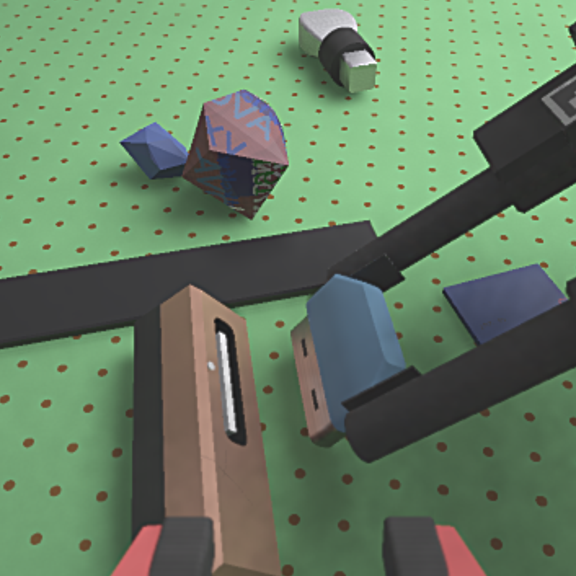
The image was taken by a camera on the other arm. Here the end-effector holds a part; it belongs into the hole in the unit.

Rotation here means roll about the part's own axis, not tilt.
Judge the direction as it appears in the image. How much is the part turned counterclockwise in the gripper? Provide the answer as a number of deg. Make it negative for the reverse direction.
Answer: 12.1
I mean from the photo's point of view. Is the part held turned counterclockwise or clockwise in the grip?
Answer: counterclockwise
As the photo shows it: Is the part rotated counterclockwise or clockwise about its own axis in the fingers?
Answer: counterclockwise
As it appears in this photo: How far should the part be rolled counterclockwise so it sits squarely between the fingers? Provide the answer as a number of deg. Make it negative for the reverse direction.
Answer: -12.1
